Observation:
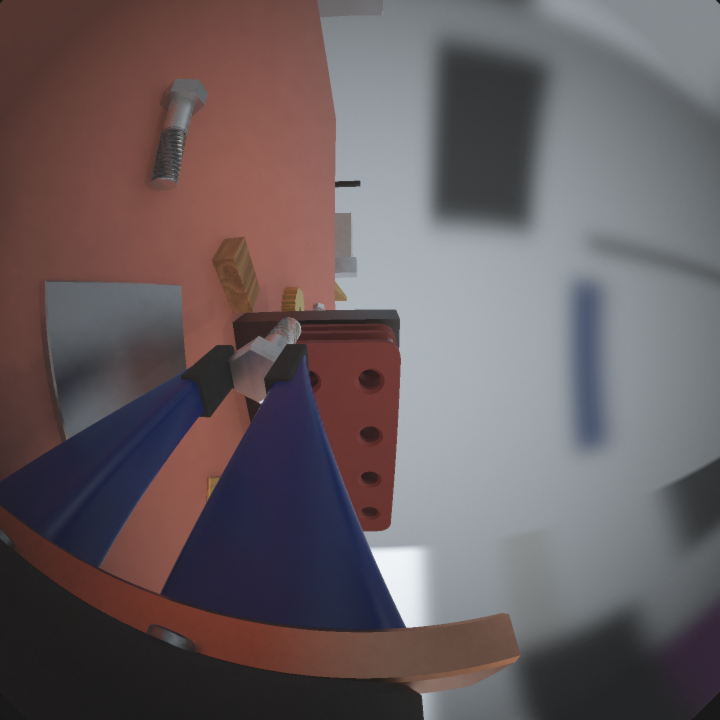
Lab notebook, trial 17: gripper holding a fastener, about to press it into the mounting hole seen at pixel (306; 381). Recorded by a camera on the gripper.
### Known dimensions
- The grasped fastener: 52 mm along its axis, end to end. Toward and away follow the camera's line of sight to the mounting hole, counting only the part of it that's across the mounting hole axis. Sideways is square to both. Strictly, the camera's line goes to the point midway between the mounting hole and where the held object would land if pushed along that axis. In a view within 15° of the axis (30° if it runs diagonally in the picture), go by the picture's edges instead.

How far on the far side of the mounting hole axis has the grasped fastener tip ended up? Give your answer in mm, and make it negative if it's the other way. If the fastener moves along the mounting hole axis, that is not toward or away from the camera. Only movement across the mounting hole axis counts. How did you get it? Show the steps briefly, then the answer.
Tip at [289, 328], mounting hole at [306, 381]
Gap along the axis ≈ 14.2 mm
Pushed straight in, it lands at [295, 320]
Its miss has a component of 49.2 px nearer to the camera
Scale that way ≈ 1.69 px/mm
Offset = 49.2 / 1.69 = 29.1 mm
=> -29.1
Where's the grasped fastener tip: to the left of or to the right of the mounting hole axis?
Left
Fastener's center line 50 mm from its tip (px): [256, 373]
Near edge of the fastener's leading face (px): [294, 318]
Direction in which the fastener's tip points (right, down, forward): [0.01, -0.35, 0.94]
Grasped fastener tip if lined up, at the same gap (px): [302, 394]
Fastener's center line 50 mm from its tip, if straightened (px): [256, 374]
